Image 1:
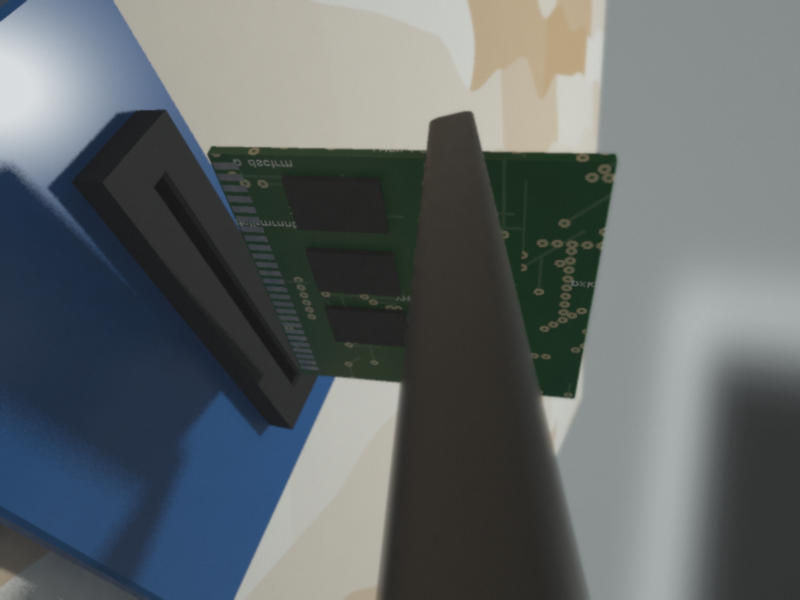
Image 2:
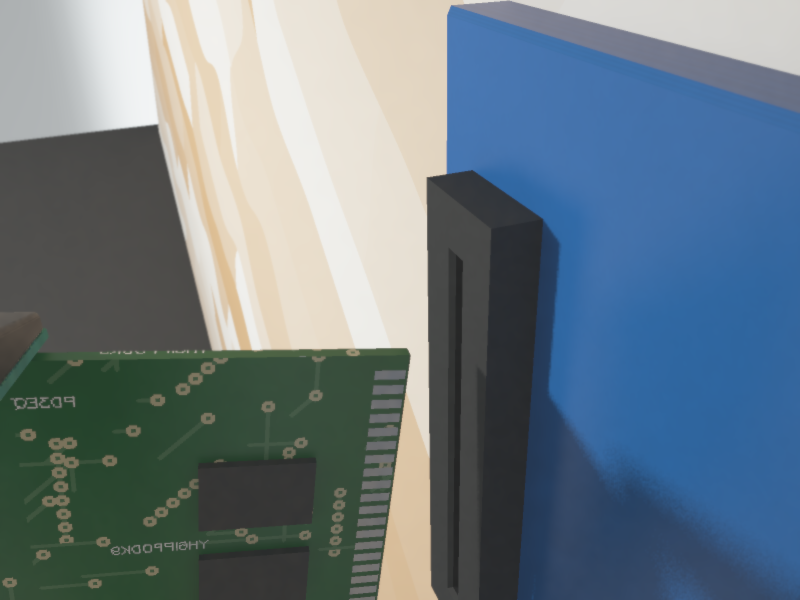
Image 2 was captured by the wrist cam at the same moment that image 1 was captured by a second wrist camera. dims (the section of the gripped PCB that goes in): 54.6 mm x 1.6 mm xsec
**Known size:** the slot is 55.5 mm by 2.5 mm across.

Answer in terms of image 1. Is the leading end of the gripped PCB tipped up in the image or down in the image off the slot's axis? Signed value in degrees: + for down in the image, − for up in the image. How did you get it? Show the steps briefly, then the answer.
Leading end at [264, 281]
50 mm back along its center line: [575, 301]
If it were straight, that would be at [570, 312]
The difference has a component of 13.7 px up in the image
At about 7.0 px/mm, that's 13.7 / 7.0 = 2.0 mm
Its back end leans asin(2.0 / 50) = 2° that way, so its leading end points down in the image
Final answer: 2
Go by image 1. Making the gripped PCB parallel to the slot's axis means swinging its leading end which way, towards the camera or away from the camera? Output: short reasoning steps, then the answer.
If it were straight, the gripped PCB would be seen about 54° from end-on
It's seen about 67° from end-on
Its back end leans 67 - 54 = 13° away from the camera, so its leading end points towards the camera
Final answer: Away
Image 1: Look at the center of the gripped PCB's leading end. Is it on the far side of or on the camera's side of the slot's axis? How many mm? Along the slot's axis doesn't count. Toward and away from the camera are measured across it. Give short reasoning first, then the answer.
Image 1: leading end at [264, 281], slot at [240, 297]
Image 2: leading end at [385, 531], slot at [453, 449]
Let g be the gap along the axis, d the offset away from image 1's camera, and s the offset downward in image 1
s ≈ -3.2 mm
In image 1 it looks 3.6 mm out along the axis: 0.79 g + 0.61 d + 0.01 s = 3.6
In image 2 it looks 7.7 mm across the axis (down is positive): -0.99 d + 0.1 s = 7.7
Solving: g = 10.9 mm, d = -8.1 mm
Final answer: Camera's side, 8.1 mm
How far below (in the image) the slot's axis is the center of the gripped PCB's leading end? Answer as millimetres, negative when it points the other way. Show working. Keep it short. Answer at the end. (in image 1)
Leading end at [264, 281], slot at [240, 297]
Gap along the axis ≈ 10.8 mm
Pushed straight in, it lands at [213, 276]
Its miss has a component of 17.9 px up in the image
Scale that way ≈ 5.6 px/mm
Offset = 17.9 / 5.6 = 3.2 mm
Final answer: -3.2
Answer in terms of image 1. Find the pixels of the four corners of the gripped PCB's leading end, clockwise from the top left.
[211, 150], [303, 365], [301, 371], [207, 158]
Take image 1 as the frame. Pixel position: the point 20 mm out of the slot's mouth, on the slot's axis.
[334, 308]
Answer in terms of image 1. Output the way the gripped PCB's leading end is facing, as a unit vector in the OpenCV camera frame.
[-0.98, -0.06, 0.20]
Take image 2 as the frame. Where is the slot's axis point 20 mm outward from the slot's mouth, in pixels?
[306, 491]
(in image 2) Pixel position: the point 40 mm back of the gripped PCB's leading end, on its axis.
[51, 557]
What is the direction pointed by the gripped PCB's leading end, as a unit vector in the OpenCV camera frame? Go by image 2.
[0.97, 0.00, 0.25]
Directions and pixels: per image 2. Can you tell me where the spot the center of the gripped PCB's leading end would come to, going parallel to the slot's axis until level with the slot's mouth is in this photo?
[460, 508]
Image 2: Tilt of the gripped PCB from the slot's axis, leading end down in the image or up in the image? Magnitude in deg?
Down, 12°
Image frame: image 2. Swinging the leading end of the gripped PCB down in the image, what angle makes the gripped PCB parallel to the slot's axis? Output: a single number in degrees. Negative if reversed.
-12
